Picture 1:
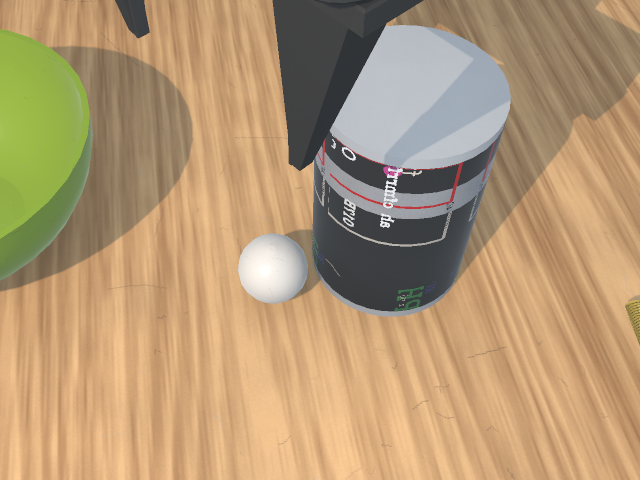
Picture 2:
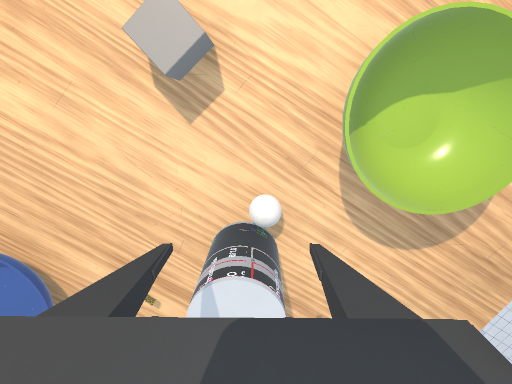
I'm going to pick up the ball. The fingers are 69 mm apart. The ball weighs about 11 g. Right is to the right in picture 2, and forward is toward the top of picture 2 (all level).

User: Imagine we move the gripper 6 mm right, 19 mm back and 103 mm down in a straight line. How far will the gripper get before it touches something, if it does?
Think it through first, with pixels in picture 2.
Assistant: Path of the gripper's tip: (240, 246) to (256, 212)
Height above the table: 154 mm to 51 mm
Nothing is in the way.
Answer: All the way
